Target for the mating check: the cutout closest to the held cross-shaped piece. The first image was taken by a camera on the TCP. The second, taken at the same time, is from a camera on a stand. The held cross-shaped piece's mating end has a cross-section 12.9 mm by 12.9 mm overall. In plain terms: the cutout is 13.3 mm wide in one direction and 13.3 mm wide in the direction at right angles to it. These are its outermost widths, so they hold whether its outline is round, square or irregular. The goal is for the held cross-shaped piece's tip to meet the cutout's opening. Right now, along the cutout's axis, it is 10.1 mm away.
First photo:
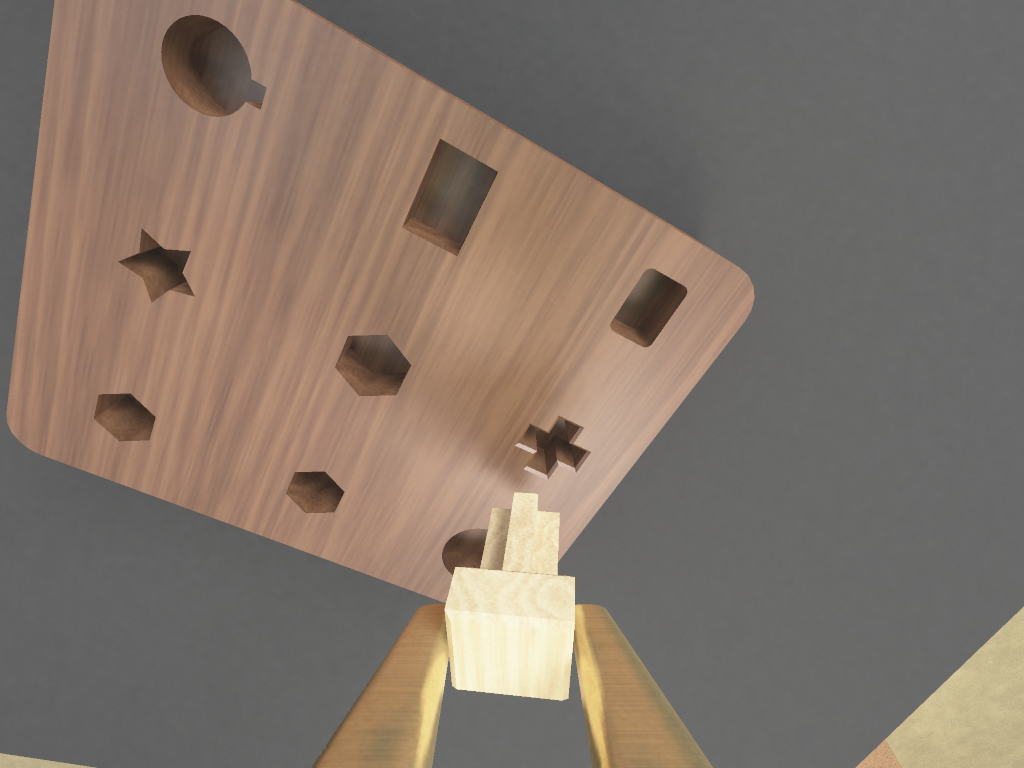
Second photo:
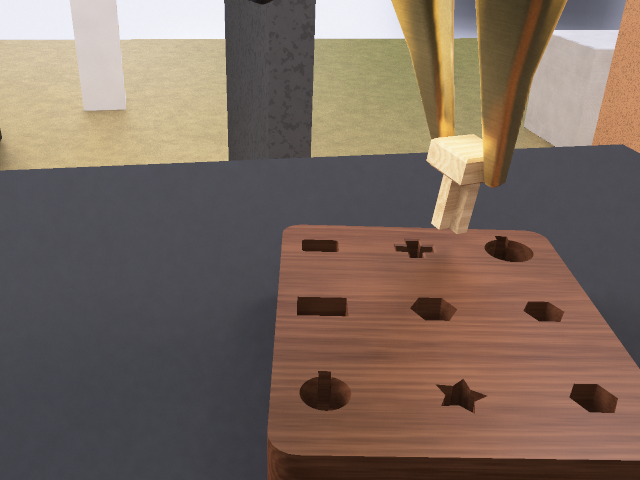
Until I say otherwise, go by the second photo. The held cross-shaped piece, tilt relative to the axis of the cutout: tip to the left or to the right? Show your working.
Tip at (449, 223)
20 mm back along its center line: (463, 171)
If it were straight, that would be at (457, 169)
The difference has a component of 6.4 px to the right
At about 3.08 px/mm, that's 6.4 / 3.08 = 2.1 mm
Its back end leans asin(2.1 / 20) = 6° that way, so its tip points to the left
Answer: Left
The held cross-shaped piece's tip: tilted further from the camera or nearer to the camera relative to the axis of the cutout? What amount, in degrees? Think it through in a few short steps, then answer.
If it were straight, the held cross-shaped piece would be seen about 65° from end-on
It's seen about 62° from end-on
Its back end leans 65 - 62 = 3° nearer to the camera, so its tip points further from the camera
Answer: Further, 3°
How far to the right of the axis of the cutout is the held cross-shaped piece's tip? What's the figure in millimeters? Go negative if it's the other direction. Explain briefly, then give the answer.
Tip at (449, 223), cutout at (414, 248)
Gap along the axis ≈ 10.1 mm
Pushed straight in, it lands at (446, 249)
Its miss has a component of 31.1 px to the right
Scale that way ≈ 2.87 px/mm
Offset = 31.1 / 2.87 = 10.8 mm
Answer: +10.8
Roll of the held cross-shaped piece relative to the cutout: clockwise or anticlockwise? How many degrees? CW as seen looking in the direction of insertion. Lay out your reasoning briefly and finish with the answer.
Across its tip, its midline runs from (438, 214) to (461, 233)
Matched to the cutout, that would run from (446, 214) to (453, 233)
So it's rolled about 28° anticlockwise
Answer: Anticlockwise, 28°
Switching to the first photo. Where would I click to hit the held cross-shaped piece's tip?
(525, 518)
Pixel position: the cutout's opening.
(553, 448)
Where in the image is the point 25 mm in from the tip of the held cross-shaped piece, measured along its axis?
(511, 635)
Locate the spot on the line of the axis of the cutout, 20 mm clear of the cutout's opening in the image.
(561, 515)
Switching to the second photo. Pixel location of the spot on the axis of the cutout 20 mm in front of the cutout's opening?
(421, 196)
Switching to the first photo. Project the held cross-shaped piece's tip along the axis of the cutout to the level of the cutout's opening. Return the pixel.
(524, 486)
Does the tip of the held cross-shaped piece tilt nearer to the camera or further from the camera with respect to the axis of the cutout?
Nearer
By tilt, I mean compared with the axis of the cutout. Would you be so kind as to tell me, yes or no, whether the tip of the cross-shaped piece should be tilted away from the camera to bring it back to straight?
Yes
